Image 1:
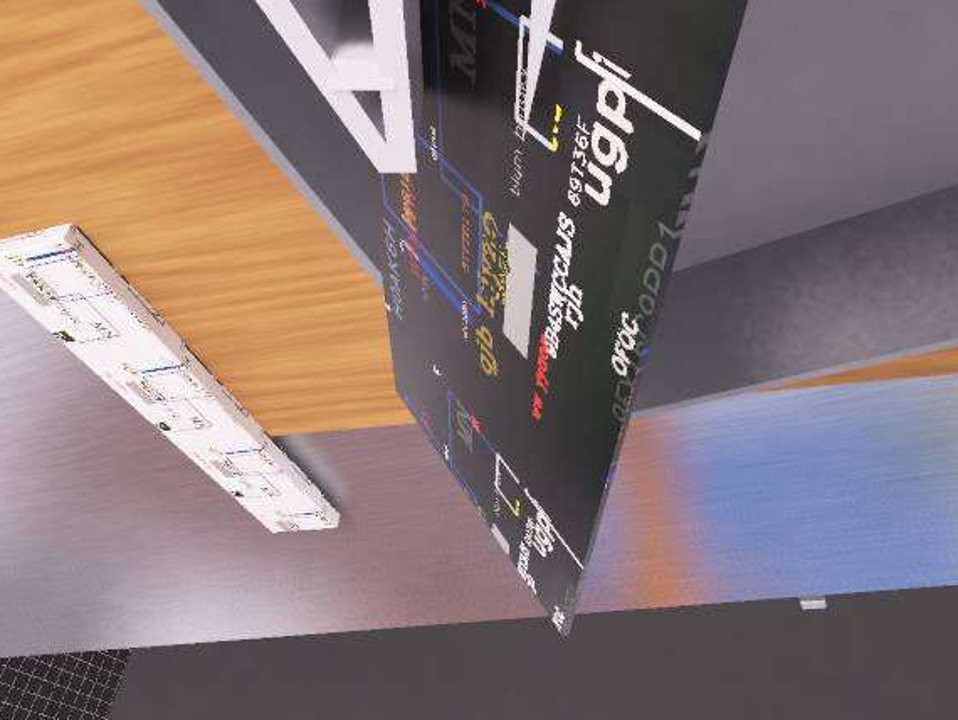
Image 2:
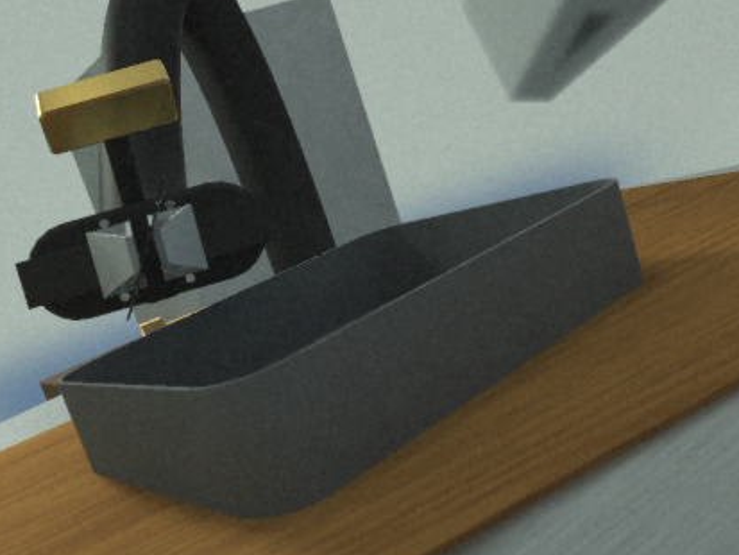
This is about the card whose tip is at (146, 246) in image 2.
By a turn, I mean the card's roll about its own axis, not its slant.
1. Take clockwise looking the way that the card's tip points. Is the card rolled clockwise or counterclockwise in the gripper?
counterclockwise
